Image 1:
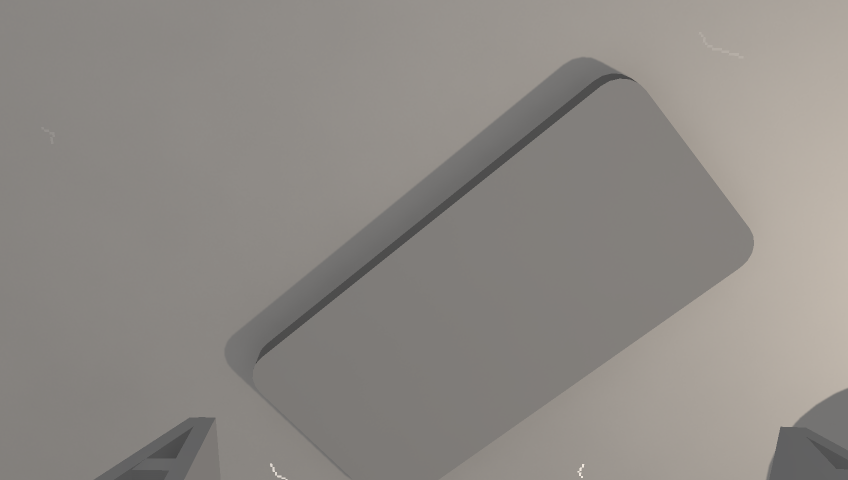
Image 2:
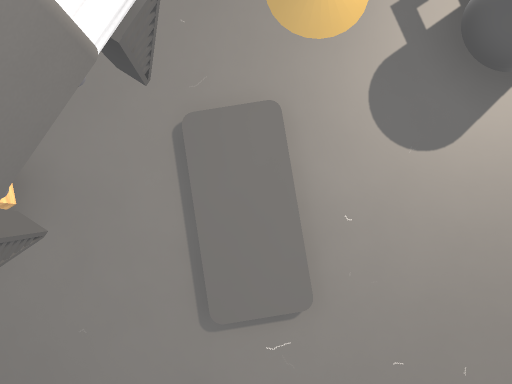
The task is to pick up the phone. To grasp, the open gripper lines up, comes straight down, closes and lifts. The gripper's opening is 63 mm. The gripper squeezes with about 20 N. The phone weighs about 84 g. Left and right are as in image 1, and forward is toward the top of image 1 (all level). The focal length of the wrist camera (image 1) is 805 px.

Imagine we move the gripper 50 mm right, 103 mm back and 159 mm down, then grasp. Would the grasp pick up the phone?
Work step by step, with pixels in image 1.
Open fingertips: [498, 429] and [681, 432]
Their height above the table: 5 mm
Way in: a finger hits the phone at [501, 420].
Answer: No.

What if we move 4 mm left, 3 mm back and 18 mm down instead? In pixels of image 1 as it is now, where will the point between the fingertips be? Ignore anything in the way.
[452, 406]

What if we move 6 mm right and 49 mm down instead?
[504, 292]
